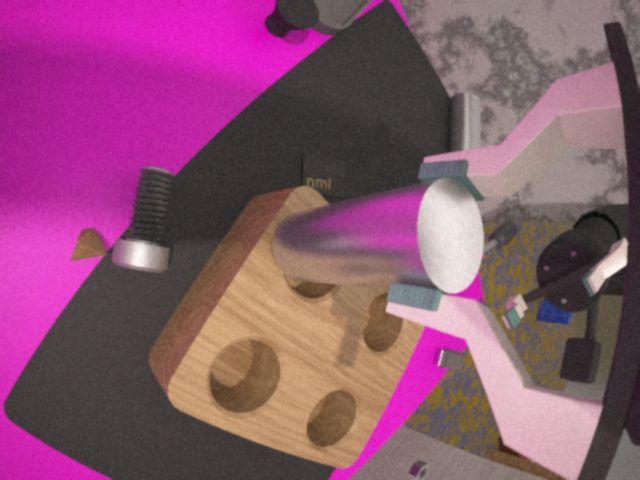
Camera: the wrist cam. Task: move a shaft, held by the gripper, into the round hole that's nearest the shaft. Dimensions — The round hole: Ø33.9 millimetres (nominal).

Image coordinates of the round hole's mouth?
[318, 262]

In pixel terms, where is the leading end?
[303, 246]

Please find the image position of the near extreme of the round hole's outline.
[286, 260]

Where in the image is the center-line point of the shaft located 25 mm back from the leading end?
[338, 243]

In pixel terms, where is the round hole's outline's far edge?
[345, 263]

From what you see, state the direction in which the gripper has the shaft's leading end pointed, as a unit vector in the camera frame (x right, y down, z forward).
[-0.54, 0.05, 0.84]

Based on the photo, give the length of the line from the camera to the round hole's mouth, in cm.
15.9 cm

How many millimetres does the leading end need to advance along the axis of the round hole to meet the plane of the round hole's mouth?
5.0 mm

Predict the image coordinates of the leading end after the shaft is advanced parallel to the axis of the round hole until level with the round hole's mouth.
[297, 245]

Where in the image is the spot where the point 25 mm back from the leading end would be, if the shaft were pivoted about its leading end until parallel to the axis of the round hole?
[343, 247]

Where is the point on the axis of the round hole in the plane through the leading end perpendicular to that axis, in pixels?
[325, 262]

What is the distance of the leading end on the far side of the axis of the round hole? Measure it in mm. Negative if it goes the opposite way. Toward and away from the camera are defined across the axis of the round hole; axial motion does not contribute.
-12.0

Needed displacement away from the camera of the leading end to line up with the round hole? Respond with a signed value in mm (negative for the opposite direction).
12.0

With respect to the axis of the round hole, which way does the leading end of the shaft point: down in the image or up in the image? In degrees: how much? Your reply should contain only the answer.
3° down

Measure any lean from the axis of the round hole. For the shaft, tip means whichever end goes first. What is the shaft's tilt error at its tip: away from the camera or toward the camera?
The tip is off by 5° away from the camera.
